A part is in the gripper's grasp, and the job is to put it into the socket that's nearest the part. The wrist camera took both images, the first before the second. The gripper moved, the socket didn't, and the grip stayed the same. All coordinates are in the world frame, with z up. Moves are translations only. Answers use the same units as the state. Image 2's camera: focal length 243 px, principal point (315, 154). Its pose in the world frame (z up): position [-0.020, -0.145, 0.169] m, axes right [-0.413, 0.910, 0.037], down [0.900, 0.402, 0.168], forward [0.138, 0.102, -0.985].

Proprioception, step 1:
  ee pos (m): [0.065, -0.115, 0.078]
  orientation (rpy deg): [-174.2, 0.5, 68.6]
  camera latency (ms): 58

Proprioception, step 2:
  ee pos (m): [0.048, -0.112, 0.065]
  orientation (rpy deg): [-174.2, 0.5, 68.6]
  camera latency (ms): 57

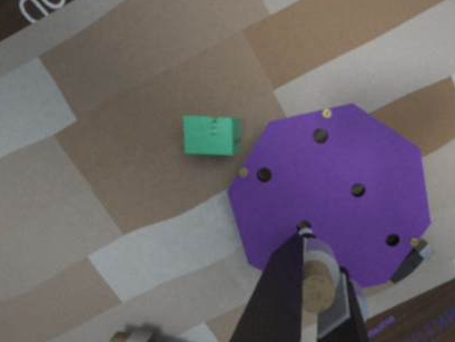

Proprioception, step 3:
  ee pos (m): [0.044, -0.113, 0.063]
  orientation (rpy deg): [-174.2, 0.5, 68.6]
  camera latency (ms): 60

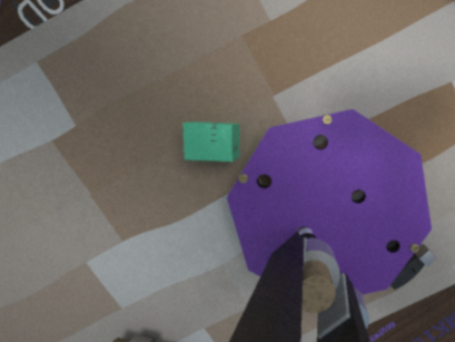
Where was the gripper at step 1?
[0.065, -0.115, 0.078]
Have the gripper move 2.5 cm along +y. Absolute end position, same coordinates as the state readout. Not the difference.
[0.044, -0.088, 0.063]
